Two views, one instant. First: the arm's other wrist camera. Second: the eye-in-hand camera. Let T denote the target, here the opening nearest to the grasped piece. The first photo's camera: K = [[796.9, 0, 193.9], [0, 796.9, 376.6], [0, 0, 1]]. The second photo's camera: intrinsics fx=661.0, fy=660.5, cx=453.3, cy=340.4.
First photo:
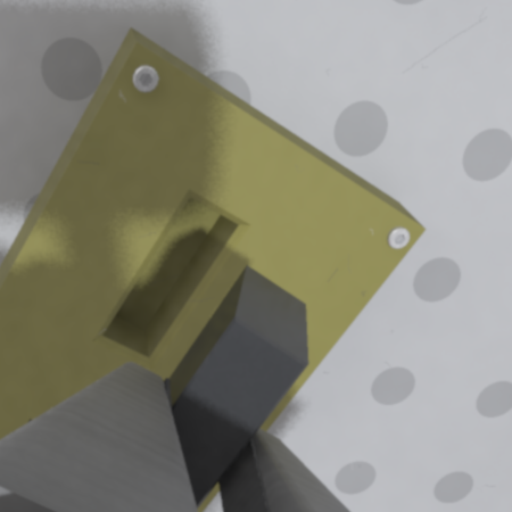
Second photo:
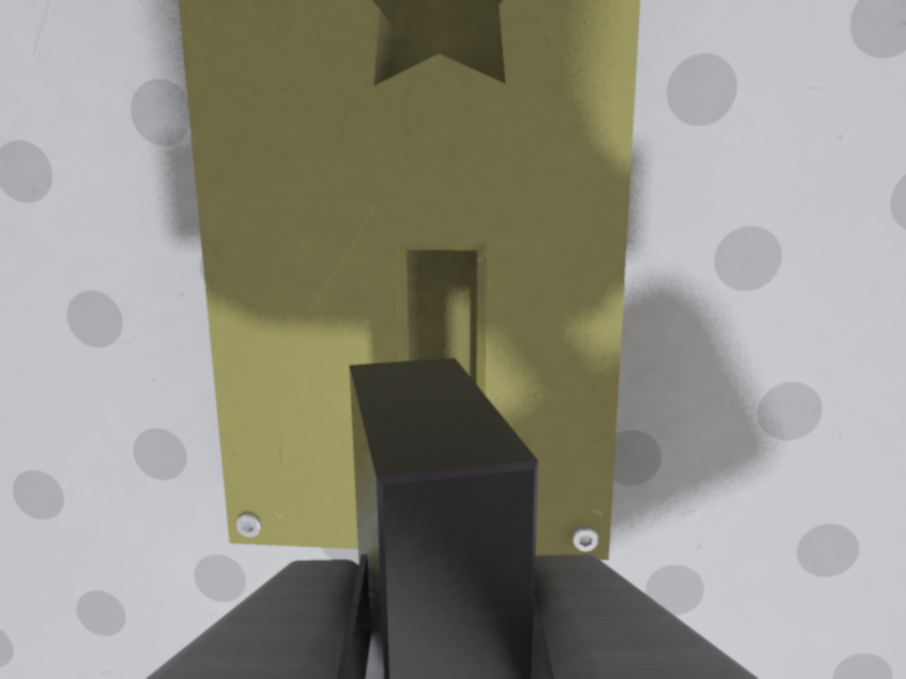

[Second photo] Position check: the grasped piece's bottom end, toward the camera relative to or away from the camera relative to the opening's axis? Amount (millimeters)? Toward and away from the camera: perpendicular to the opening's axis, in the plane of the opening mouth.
Away, 7 mm
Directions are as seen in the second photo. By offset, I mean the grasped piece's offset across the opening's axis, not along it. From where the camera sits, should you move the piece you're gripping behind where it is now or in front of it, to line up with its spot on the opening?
In front
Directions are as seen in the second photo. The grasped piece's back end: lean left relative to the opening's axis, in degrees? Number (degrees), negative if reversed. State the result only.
-16.8
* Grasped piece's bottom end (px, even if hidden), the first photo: x=214, y=371
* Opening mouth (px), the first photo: x=169, y=285
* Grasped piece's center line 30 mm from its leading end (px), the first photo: x=197, y=438
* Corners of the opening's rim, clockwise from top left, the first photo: x=191, y=199, x=240, y=227, x=149, y=361, x=102, y=339
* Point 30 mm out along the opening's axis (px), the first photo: x=183, y=342
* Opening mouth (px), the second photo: x=441, y=356
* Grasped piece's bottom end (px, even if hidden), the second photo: x=406, y=513
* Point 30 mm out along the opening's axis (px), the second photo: x=422, y=402
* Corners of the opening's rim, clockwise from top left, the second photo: x=405, y=250, x=476, y=251, x=475, y=455, x=409, y=453
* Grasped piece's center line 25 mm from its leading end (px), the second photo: x=444, y=639
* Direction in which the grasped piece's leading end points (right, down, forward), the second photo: [-0.22, -0.25, 0.94]
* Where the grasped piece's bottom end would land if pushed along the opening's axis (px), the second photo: x=446, y=390
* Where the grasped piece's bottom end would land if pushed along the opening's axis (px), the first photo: x=182, y=260
